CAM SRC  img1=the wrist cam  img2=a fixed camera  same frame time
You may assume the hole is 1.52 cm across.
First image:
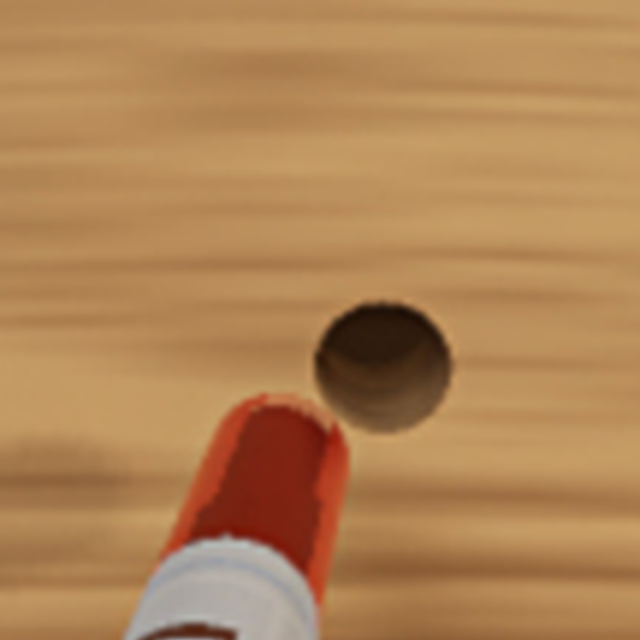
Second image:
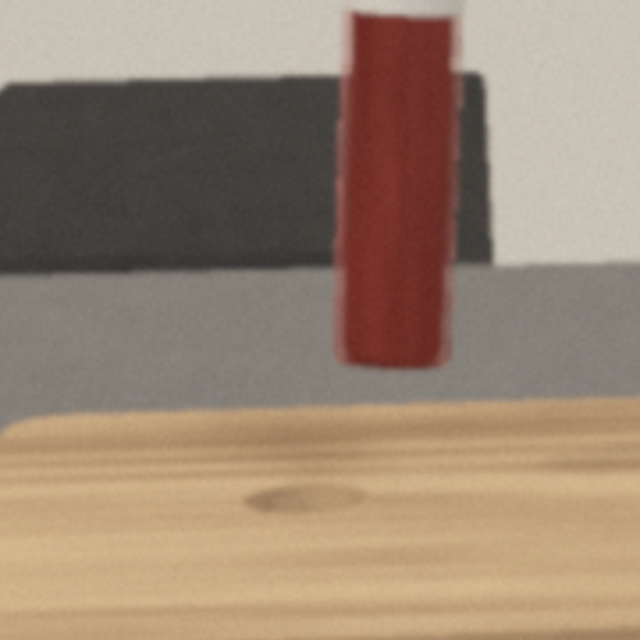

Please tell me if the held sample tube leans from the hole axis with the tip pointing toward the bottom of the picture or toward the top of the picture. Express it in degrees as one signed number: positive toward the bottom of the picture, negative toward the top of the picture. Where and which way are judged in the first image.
-4
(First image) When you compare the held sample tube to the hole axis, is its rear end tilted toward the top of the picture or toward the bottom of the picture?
down
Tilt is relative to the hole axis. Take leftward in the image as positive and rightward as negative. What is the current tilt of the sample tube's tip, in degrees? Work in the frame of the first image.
-5°
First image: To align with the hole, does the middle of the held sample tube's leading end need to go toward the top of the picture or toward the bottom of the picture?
up
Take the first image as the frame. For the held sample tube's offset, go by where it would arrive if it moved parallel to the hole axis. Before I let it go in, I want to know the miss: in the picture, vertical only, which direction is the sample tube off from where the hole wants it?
Down
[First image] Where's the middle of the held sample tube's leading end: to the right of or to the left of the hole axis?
left
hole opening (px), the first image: [382, 368]
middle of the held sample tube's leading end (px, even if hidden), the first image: [280, 456]
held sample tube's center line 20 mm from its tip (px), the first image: [259, 523]
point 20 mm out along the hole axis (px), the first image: [390, 408]
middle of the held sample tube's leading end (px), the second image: [391, 362]
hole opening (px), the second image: [305, 498]
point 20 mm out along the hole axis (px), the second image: [296, 338]
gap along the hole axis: 15 mm
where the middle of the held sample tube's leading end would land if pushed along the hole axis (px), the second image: [398, 483]
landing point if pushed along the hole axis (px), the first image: [282, 422]
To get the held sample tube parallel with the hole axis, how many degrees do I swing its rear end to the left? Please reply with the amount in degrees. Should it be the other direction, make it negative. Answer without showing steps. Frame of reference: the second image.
5
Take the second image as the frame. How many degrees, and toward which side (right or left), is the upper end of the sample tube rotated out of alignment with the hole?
5° to the right
